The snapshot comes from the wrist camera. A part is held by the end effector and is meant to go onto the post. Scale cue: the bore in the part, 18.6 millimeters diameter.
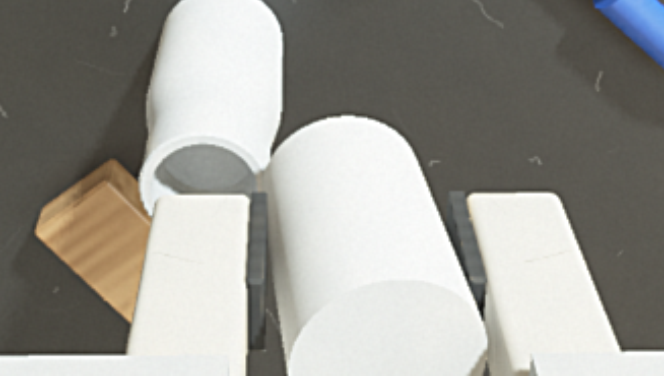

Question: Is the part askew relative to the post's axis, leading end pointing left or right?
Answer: Left
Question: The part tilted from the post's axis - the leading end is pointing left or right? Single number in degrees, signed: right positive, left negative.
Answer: -7
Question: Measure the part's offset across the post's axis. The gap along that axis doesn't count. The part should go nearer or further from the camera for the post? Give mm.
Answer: Further, 3.1 mm.
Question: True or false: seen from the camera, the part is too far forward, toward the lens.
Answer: True
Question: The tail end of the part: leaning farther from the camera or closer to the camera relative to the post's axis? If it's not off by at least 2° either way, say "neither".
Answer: neither
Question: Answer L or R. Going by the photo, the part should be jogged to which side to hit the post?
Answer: L
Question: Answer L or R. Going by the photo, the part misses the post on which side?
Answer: R
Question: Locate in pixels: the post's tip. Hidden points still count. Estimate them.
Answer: (204, 189)
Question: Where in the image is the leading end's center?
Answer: (339, 186)
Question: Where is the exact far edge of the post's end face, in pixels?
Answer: (204, 243)
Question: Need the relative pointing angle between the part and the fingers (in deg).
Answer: 7
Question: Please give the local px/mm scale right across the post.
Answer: 7.3
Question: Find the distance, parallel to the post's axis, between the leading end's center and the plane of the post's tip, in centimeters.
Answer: 0.32 cm
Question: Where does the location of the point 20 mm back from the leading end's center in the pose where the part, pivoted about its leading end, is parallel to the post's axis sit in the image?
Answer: (348, 289)
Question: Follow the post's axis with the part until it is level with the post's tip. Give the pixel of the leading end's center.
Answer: (338, 172)
